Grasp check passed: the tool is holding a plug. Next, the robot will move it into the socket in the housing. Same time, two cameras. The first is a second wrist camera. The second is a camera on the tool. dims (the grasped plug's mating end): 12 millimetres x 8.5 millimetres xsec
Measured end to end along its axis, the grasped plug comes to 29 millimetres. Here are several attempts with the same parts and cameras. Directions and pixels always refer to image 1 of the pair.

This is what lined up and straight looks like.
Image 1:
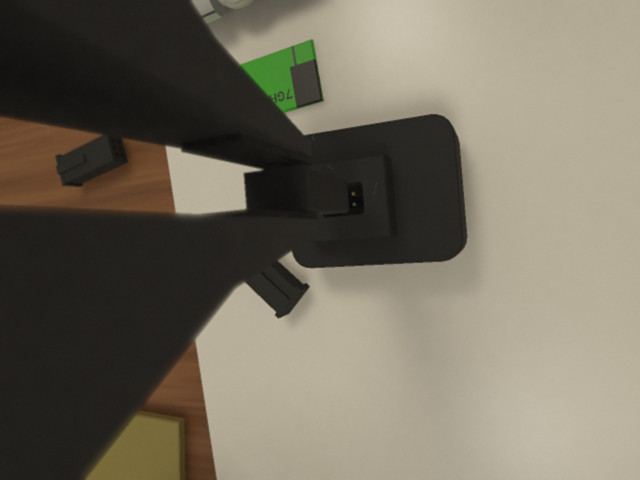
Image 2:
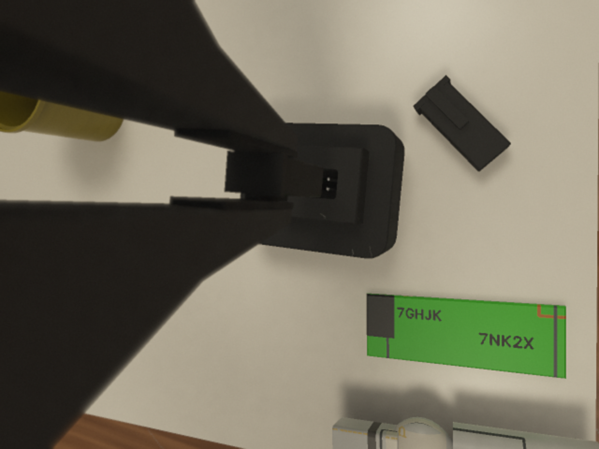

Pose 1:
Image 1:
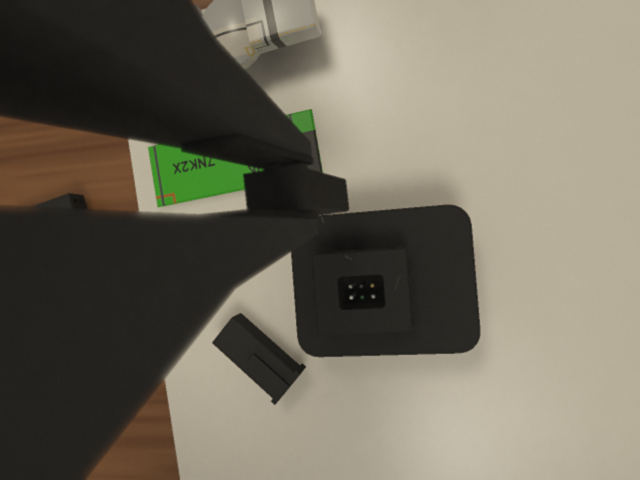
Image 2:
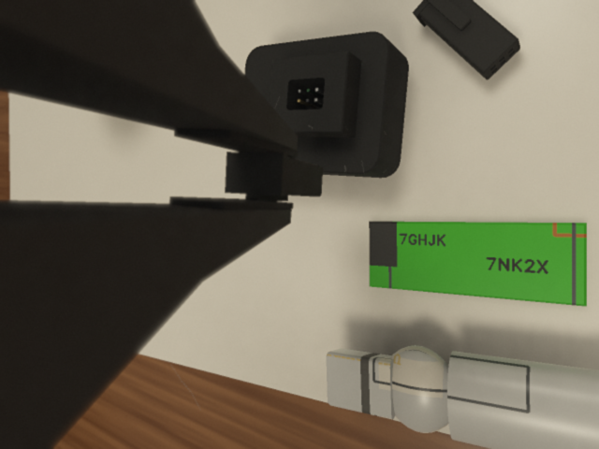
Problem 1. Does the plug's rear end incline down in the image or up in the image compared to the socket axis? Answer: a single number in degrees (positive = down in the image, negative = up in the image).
1.5

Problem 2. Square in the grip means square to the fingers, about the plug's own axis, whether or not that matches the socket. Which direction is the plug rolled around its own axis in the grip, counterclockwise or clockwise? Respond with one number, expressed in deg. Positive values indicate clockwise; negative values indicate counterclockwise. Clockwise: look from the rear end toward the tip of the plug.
-1.8
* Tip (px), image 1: (326, 197)
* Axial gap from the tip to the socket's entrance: 8.3 mm

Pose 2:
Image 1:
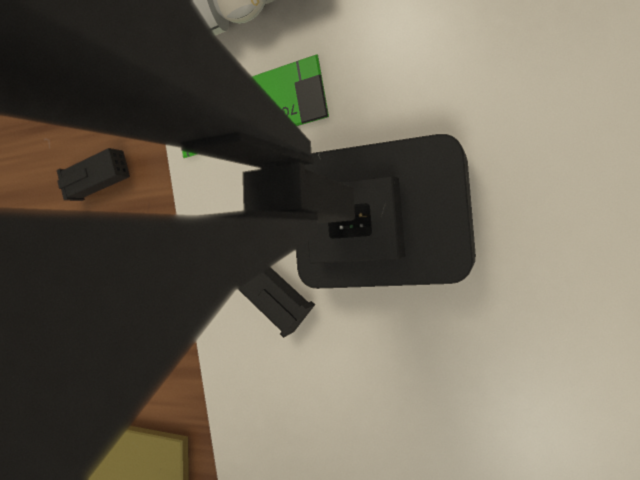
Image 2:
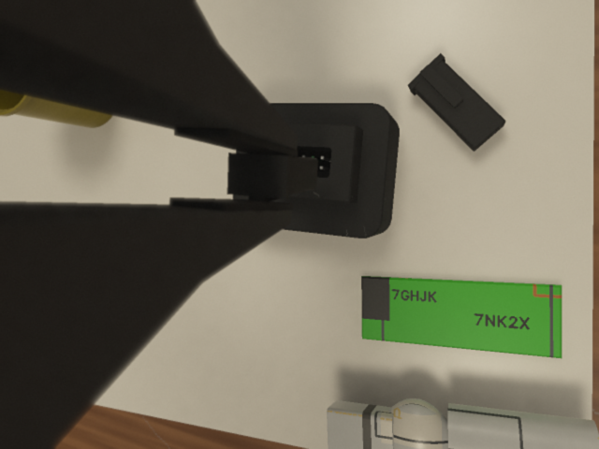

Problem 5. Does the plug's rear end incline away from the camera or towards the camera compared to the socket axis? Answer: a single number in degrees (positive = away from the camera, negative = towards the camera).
5.7

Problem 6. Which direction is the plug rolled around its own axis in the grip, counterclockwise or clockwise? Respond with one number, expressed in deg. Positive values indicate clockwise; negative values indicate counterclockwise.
-0.2
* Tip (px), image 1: (332, 205)
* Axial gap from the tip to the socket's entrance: 11.7 mm
